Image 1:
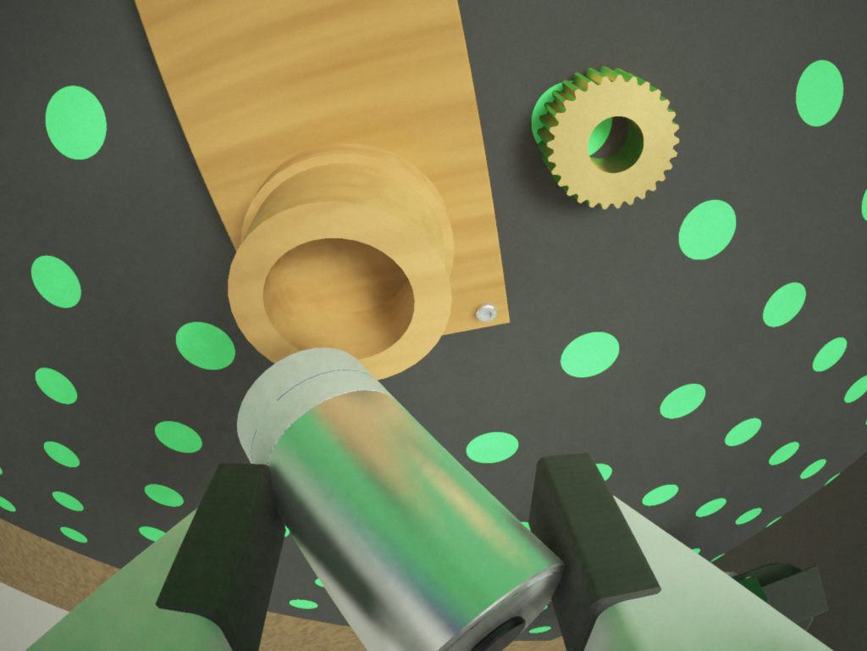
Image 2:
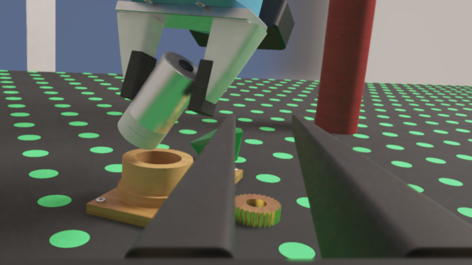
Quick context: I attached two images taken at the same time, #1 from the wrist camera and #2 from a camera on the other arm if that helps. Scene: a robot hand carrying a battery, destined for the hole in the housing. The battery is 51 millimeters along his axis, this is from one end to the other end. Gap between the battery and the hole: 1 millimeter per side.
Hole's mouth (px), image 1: (337, 305)
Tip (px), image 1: (305, 410)
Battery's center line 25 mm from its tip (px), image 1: (380, 508)
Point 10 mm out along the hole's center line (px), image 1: (332, 341)
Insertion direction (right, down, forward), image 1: [-0.06, -0.64, 0.77]
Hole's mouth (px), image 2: (158, 157)
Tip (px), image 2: (138, 134)
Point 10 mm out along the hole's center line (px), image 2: (159, 141)
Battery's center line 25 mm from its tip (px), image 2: (160, 101)
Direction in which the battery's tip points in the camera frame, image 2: [-0.59, 0.72, 0.37]
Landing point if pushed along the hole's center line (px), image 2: (137, 159)
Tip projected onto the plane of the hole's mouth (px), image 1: (315, 353)
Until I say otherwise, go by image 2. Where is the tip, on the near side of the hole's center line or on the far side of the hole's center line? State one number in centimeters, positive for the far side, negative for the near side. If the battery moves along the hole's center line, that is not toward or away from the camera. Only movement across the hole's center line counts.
-0.51
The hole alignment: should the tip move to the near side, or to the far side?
Far side
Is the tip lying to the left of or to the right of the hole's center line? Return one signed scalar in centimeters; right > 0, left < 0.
-1.21
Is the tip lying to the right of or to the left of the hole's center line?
Left
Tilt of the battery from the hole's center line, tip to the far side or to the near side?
Far side
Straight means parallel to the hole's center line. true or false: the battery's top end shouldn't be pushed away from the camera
false
